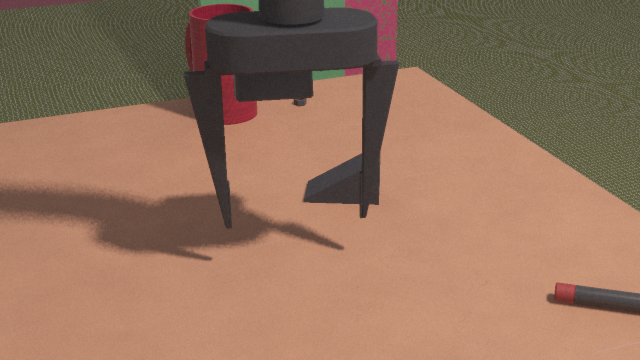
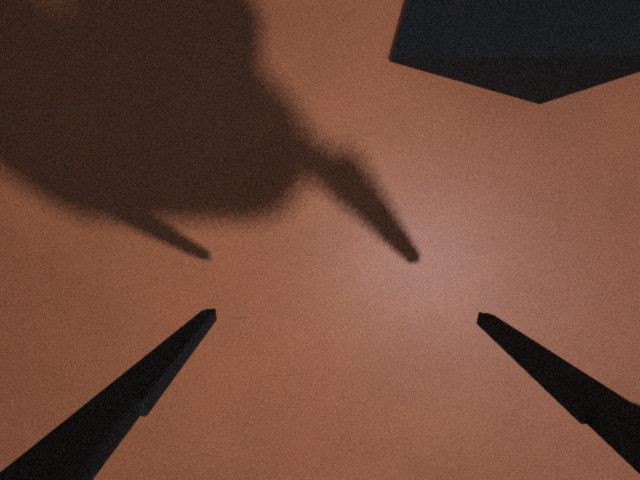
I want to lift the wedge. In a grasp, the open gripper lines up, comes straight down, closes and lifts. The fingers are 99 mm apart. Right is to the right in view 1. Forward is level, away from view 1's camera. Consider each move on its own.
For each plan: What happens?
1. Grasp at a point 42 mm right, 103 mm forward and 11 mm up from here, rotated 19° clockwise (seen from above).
The fingers miss it, and close on air.
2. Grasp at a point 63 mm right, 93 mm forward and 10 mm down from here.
A finger catches its edge, and pushes it aside.
